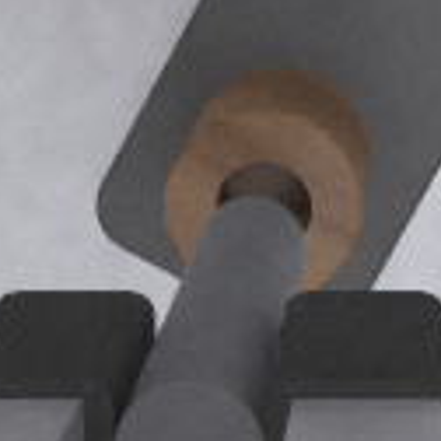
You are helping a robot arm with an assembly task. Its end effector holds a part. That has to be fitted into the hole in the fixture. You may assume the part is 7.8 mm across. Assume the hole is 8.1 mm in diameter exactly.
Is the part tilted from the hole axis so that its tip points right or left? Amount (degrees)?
0°
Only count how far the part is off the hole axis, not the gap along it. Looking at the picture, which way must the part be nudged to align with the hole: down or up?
Down
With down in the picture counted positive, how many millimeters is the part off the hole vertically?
-1.0 mm
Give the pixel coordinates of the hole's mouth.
(263, 209)
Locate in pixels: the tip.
(252, 248)
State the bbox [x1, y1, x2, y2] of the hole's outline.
[215, 161, 311, 256]
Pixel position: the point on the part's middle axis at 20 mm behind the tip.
(229, 322)
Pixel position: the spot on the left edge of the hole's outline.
(214, 209)
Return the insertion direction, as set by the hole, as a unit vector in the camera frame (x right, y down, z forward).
[0.00, -0.15, 0.99]
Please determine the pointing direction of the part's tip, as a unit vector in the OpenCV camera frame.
[0.00, -0.15, 0.99]
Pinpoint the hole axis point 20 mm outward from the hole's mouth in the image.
(245, 268)
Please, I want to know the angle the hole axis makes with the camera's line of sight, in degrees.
13°
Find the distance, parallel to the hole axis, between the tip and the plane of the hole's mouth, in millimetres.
Can't tell exactly from nearly end-on: probably 8 to 26 mm. A look from the side would help.
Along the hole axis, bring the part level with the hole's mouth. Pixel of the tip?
(268, 196)
